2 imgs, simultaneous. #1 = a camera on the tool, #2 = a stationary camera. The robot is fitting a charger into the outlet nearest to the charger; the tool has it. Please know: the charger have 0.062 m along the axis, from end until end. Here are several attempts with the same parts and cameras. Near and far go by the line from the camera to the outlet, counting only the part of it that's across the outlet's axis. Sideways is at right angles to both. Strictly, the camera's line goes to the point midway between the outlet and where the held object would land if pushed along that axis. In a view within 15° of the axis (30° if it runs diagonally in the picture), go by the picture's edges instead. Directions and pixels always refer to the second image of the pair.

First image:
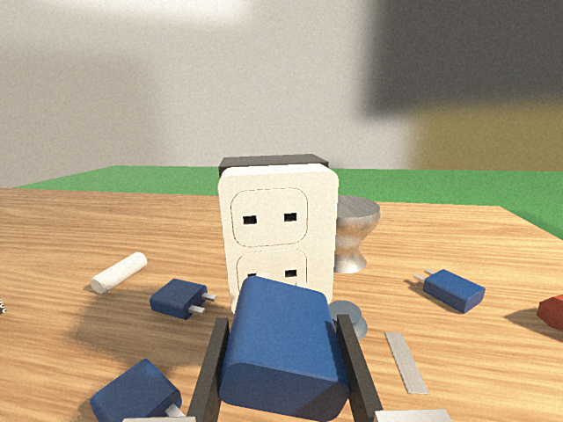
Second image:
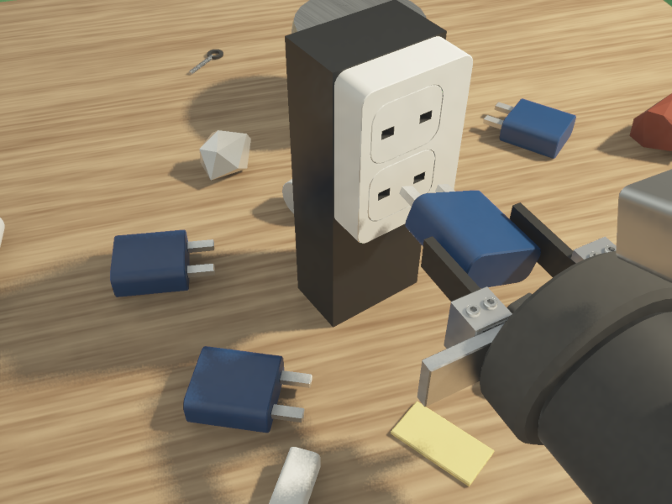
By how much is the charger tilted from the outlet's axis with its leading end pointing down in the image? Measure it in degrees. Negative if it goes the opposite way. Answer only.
-5
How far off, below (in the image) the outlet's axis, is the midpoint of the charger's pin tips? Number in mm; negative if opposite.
-5.8
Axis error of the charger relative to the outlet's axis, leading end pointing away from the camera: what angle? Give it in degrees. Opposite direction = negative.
5

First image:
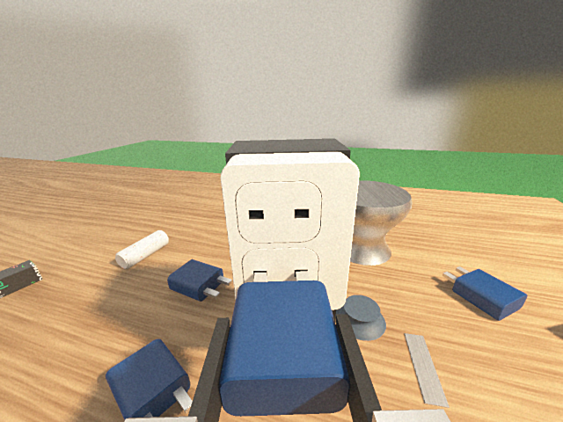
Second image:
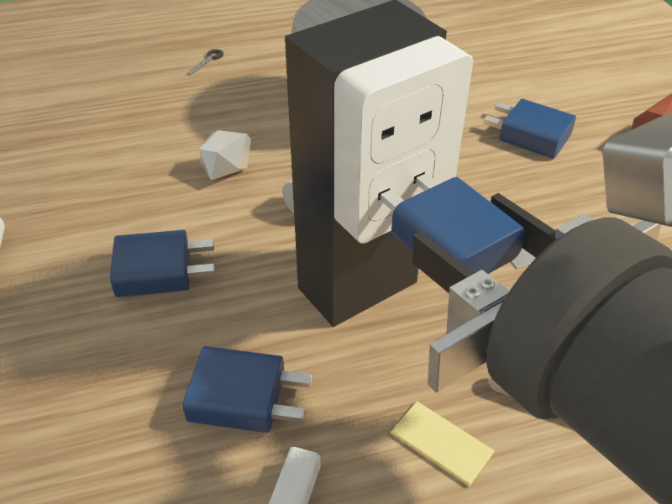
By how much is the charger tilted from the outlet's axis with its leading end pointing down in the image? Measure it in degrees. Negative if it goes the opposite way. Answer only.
0
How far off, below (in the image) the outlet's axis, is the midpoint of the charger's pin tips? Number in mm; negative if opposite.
-0.3
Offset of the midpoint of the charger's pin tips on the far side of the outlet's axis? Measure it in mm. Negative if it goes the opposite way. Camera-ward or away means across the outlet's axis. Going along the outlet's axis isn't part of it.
0.2
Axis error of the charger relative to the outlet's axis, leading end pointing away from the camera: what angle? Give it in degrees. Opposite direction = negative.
0

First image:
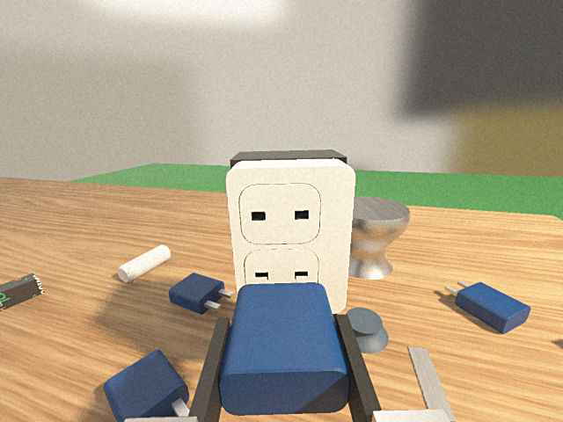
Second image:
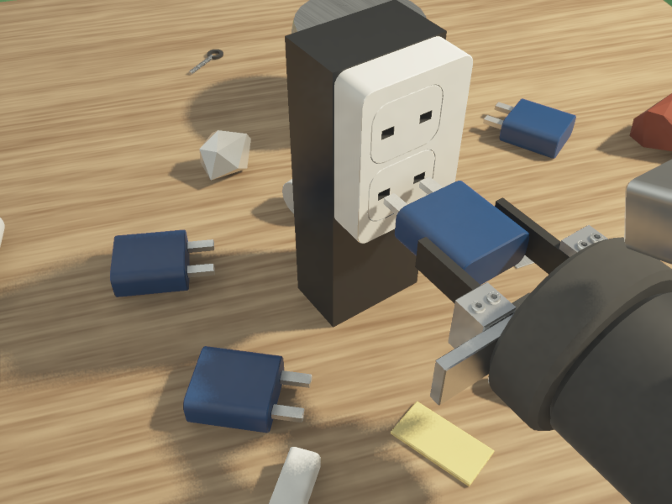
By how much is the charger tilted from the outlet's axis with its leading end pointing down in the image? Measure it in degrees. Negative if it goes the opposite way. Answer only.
0
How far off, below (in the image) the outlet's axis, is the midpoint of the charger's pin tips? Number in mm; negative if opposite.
0.0
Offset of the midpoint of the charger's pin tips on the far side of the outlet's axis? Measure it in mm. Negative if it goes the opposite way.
0.0
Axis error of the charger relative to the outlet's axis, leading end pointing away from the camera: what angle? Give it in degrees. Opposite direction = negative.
0
